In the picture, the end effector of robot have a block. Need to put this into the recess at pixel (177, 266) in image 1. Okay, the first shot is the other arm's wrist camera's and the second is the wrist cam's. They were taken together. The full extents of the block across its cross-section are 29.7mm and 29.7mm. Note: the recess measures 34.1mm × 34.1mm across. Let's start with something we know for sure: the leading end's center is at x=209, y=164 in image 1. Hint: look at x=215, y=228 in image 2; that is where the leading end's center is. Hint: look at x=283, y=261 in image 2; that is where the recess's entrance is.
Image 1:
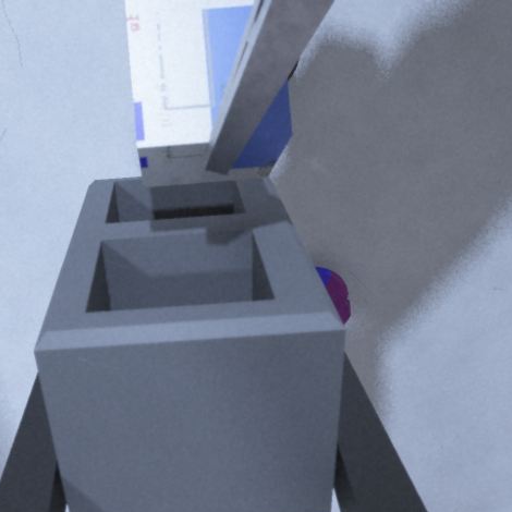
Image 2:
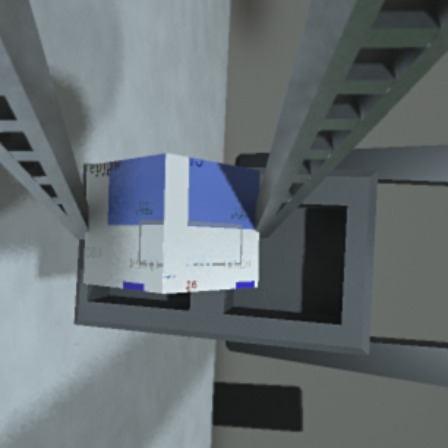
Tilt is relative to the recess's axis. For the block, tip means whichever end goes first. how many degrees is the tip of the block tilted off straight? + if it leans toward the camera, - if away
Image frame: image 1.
+32°
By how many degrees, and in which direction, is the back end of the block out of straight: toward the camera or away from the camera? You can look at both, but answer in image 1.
32°, away from the camera
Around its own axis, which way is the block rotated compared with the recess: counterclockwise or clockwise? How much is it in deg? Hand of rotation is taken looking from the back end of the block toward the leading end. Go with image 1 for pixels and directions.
counterclockwise, 2°
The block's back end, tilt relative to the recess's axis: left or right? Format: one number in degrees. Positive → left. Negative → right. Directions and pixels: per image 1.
2
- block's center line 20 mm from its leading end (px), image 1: x=201, y=72
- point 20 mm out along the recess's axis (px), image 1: x=170, y=168
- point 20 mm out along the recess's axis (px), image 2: x=279, y=263
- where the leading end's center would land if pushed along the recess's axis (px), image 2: x=224, y=229
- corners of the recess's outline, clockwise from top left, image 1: x=101, y=240, x=251, y=229, x=275, y=299, x=85, y=312
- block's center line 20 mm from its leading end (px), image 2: x=161, y=225
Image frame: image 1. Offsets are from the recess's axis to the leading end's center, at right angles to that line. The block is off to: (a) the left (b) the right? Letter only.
b
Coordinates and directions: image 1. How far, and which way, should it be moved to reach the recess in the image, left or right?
7.8 mm left
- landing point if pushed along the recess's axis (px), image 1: x=212, y=230
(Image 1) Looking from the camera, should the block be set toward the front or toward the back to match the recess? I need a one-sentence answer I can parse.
It should be set toward the front.
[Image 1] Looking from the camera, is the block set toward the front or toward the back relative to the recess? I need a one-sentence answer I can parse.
It is set toward the back.
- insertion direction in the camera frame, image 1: [0.07, 0.86, 0.51]
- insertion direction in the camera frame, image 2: [0.25, 0.03, 0.97]
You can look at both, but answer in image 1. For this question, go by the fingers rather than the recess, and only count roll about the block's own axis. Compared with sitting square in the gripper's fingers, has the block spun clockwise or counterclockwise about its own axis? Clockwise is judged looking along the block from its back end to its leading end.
clockwise
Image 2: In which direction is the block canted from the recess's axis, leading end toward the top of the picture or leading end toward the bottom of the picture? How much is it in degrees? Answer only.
down, 1°
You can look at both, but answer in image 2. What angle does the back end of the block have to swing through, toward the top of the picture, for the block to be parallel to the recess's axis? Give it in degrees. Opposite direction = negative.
-1
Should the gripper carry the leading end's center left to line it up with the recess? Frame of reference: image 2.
no
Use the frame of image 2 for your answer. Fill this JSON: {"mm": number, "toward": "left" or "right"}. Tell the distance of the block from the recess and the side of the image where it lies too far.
{"mm": 17.5, "toward": "left"}
